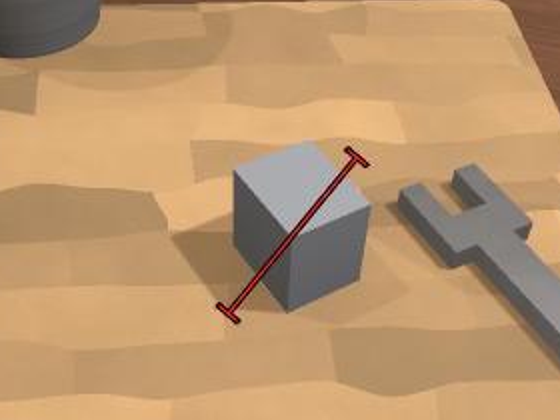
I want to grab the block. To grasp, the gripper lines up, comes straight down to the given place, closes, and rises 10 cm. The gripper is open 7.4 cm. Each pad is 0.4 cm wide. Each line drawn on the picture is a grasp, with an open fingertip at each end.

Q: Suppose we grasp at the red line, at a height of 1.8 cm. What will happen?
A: It's held firmly, and lifts cleanly.
